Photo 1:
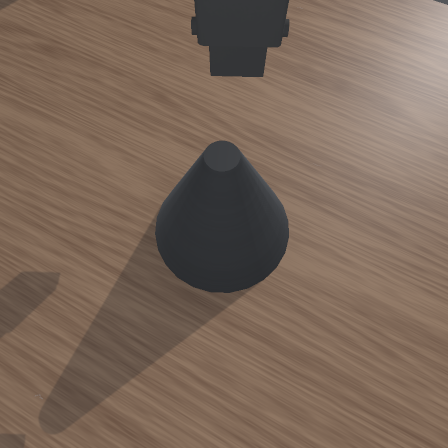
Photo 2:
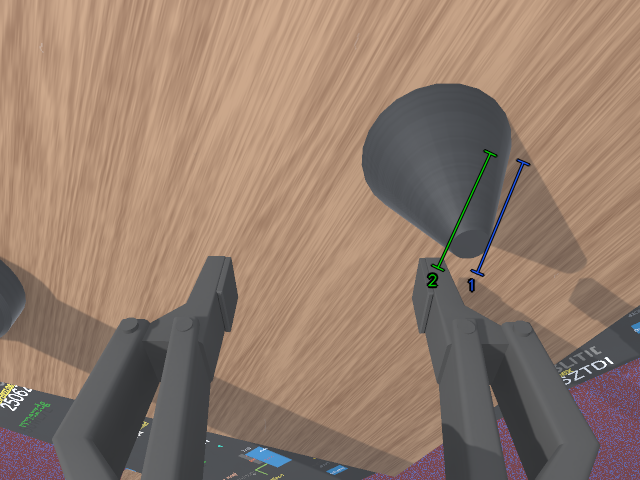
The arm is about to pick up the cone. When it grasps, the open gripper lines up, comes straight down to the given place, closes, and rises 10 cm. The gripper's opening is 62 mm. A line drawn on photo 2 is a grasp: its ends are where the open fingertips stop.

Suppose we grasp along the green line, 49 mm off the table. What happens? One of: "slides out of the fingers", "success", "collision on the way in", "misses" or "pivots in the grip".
success
